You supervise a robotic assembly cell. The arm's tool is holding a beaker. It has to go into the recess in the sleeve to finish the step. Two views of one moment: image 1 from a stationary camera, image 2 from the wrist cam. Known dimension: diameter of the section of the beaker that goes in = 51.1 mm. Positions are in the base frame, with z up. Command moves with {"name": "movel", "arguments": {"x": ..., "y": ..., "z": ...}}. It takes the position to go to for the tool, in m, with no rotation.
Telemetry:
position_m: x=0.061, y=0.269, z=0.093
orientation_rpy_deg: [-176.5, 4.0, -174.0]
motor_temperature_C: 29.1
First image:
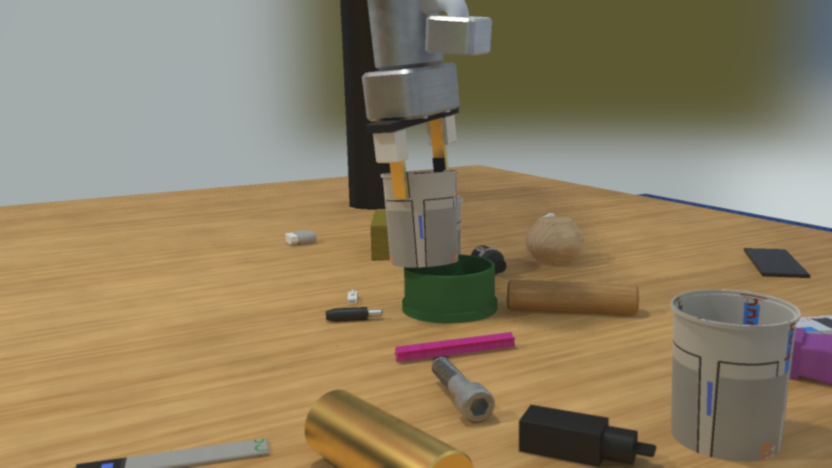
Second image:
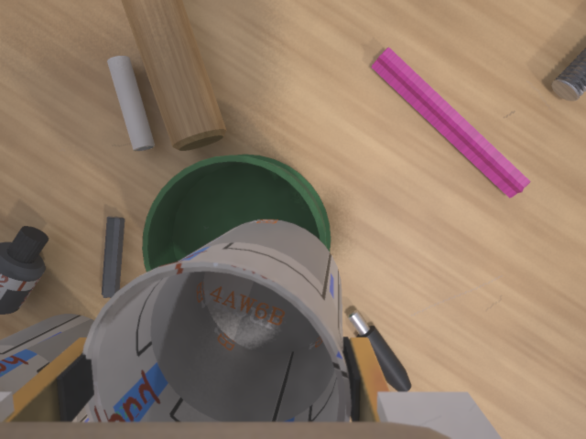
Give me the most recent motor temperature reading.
29.1 C
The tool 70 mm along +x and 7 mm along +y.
{"name": "movel", "arguments": {"x": 0.131, "y": 0.276, "z": 0.093}}
